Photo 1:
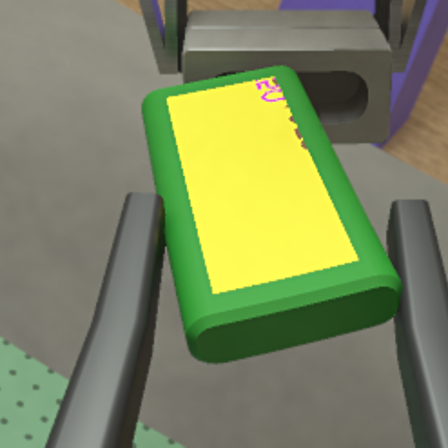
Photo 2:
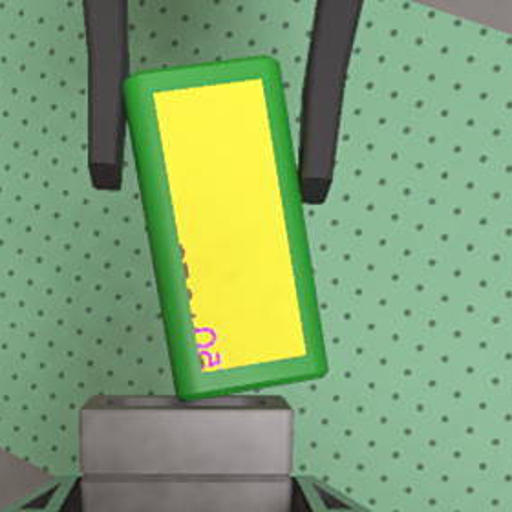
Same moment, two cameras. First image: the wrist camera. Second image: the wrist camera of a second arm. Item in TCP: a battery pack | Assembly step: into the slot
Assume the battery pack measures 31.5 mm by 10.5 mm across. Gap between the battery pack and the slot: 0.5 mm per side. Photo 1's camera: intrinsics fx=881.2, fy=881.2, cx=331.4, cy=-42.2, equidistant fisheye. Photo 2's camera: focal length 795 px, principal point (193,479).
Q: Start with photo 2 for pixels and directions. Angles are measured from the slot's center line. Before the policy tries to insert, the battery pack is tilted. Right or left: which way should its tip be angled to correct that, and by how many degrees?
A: Left, 10 degrees
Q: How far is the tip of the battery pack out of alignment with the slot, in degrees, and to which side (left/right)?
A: 10 degrees, right
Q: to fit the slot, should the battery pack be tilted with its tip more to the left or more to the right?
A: left
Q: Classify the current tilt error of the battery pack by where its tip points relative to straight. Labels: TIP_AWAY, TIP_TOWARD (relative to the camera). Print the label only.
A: TIP_TOWARD
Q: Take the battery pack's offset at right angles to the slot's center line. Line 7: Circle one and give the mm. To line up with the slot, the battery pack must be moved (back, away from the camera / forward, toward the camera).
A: Back, away from the camera, 1.0 mm
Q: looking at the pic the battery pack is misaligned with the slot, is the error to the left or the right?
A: to the right
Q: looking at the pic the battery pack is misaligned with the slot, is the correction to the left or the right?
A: to the left
